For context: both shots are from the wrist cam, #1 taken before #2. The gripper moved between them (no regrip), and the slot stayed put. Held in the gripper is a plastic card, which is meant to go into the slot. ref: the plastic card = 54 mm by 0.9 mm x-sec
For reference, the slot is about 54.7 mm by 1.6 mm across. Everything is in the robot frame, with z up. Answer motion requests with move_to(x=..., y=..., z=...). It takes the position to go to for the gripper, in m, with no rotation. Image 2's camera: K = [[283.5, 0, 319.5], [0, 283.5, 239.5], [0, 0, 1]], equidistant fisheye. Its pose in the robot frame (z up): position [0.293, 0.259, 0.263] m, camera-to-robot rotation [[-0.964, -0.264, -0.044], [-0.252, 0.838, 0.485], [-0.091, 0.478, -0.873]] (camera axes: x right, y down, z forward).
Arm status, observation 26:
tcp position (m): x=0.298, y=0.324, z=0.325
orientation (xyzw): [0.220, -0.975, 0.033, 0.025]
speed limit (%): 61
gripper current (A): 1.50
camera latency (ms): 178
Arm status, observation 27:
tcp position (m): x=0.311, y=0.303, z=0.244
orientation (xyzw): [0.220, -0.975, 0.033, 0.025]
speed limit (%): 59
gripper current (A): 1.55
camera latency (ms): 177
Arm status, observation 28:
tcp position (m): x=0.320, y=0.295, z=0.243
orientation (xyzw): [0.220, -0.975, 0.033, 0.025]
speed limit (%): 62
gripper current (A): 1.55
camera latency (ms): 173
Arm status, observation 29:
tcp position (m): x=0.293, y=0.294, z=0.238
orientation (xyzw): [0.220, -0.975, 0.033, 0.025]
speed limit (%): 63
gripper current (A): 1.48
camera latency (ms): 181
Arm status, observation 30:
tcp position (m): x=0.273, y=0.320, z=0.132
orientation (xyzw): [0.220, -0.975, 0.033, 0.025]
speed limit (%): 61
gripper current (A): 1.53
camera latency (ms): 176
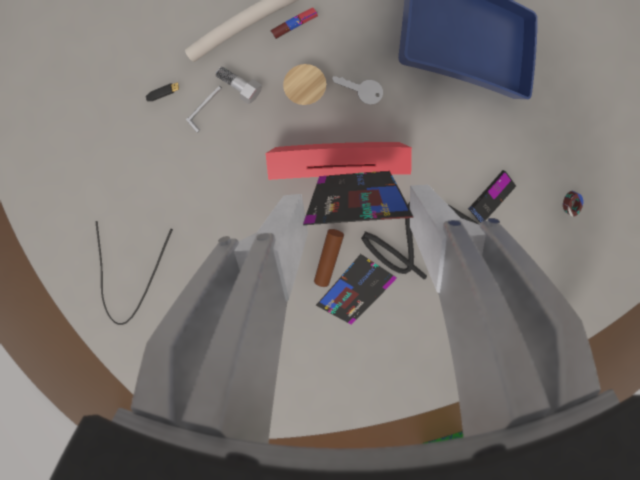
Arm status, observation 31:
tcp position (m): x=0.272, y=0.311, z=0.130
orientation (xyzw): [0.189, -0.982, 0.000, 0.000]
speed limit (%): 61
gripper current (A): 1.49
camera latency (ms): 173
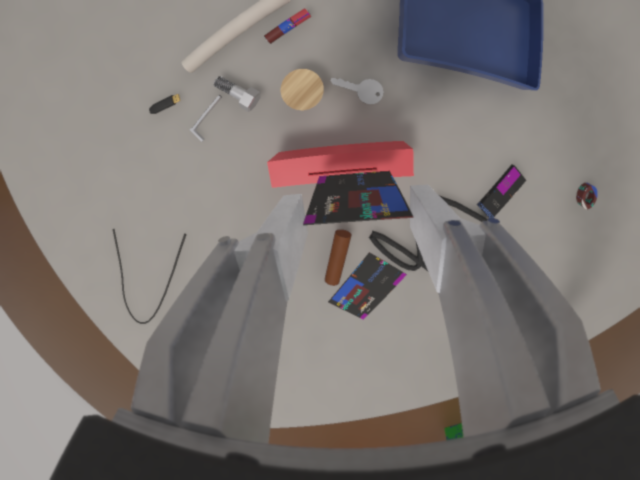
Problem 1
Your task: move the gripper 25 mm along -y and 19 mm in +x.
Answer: move_to(x=0.291, y=0.286, z=0.130)
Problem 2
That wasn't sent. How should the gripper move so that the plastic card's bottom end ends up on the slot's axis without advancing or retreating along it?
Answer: move_to(x=0.280, y=0.315, z=0.130)
